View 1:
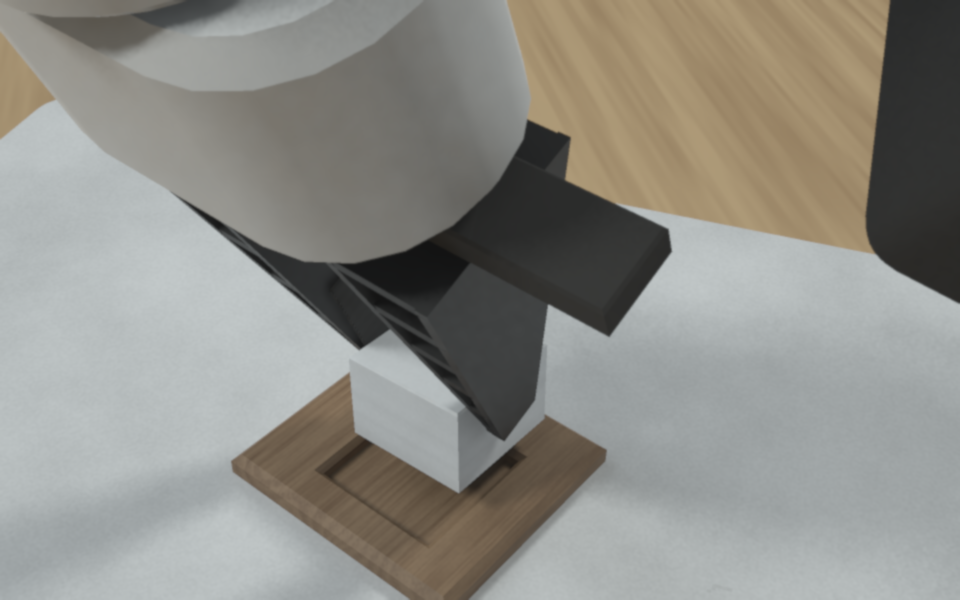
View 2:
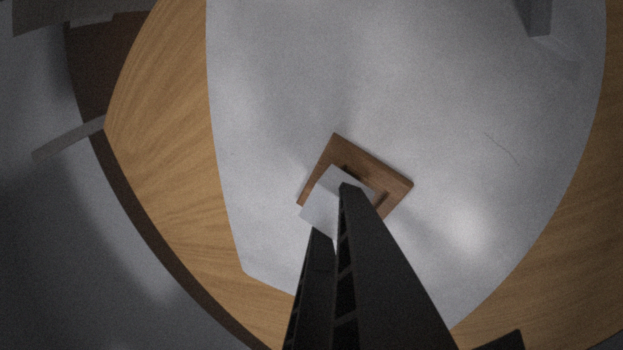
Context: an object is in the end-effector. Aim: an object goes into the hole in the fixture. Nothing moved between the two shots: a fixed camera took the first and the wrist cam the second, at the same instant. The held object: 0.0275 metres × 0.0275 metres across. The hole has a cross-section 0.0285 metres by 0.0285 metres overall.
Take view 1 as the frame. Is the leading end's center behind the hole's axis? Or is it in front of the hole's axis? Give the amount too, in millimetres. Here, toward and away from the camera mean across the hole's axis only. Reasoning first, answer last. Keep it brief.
View 1: leading end at (450, 426), hole at (421, 463)
View 2: leading end at (342, 194), hole at (354, 197)
Let g be the gap along the axis, d the offset away from view 1's camera, and s the offset to the right in view 1
s ≈ 5.9 mm
In view 1 it looks 7.3 mm out along the axis: 0.67 g + 0.74 d - 0.01 s = 7.3
In view 2 it looks -6.9 mm across the axis (right is positive): -0.88 d - 0.48 s = -6.9
Solving: g = 5.9 mm, d = 4.6 mm
So: 4.6 mm behind
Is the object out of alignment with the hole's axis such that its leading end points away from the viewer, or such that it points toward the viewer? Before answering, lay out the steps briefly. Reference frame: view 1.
If it were straight, the object would be seen about 44° from end-on
It's seen about 48° from end-on
Its back end leans 48 - 44 = 4° away from the viewer, so its leading end points toward the viewer
So: Toward
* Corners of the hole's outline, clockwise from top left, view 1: (322, 469), (415, 394), (519, 457), (428, 541)
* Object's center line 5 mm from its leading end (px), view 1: (449, 408)
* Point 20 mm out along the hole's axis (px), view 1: (420, 393)
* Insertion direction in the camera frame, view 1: [-0.02, 0.77, 0.64]
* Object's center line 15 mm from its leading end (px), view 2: (332, 210)
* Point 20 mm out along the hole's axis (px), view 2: (345, 217)
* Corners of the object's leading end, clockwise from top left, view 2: (332, 164), (374, 191), (350, 219), (314, 195)
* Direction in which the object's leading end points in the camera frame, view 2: [0.43, -0.49, 0.76]
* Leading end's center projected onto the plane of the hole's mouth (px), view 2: (345, 188)
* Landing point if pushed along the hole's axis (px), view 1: (450, 446)
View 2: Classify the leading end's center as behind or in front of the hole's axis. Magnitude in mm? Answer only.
2.6 mm in front
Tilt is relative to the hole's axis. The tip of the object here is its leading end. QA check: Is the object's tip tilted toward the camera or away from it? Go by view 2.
The tip is tilted 3° toward the camera.
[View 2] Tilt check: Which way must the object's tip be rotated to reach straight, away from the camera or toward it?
The tip must be rotated 3° away from the camera.
